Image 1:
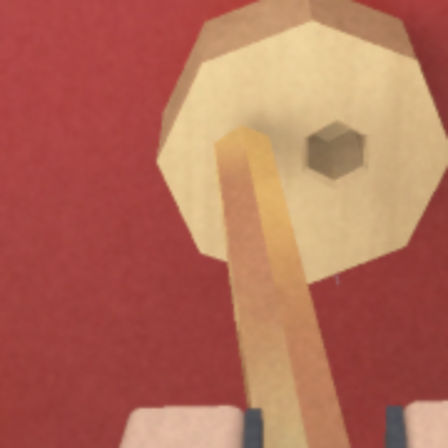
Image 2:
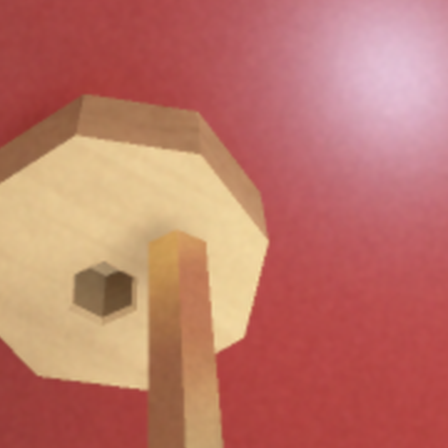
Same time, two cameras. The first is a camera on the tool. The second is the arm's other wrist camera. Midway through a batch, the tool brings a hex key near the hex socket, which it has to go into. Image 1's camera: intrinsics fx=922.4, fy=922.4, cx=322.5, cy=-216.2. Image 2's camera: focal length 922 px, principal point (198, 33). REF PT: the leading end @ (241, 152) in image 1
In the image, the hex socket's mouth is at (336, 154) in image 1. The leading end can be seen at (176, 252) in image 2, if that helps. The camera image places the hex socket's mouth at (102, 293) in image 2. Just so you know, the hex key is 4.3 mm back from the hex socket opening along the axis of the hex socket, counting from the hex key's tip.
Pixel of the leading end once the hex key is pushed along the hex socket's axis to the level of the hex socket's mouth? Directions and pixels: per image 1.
(241, 134)

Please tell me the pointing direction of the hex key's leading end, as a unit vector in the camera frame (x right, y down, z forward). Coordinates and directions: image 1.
[-0.19, -0.13, 0.97]

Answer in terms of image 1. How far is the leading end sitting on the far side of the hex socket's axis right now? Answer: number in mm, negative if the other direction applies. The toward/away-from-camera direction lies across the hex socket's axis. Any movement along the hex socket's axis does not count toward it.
-5.1

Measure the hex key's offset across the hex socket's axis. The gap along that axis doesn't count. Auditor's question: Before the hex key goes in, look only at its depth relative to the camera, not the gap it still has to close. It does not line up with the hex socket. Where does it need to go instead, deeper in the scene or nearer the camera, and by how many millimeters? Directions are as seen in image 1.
Deeper in the scene, 5.1 mm

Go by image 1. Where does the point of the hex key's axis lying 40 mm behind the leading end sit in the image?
(283, 362)

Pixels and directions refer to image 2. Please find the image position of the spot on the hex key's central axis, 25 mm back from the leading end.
(183, 408)

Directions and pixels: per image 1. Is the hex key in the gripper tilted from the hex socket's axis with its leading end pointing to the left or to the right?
Left

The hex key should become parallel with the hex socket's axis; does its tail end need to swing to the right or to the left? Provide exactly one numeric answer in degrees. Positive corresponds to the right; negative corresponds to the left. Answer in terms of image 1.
-6

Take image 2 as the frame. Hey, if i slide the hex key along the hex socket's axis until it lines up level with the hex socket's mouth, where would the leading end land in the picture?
(176, 234)

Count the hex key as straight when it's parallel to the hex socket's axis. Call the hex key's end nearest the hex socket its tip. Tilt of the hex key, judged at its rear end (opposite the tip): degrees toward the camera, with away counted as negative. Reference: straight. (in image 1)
4°

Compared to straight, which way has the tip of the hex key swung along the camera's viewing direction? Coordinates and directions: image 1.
Away from the camera

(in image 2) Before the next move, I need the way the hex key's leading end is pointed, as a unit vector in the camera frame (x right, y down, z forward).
[-0.05, -0.48, 0.87]

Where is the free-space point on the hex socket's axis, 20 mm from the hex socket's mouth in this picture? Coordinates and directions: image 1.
(352, 250)

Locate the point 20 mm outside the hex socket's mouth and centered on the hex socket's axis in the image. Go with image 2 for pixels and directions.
(91, 397)

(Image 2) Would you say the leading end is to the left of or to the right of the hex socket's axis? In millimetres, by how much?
Right, 10.0 mm

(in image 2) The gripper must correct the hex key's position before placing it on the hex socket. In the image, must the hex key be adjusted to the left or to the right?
To the left
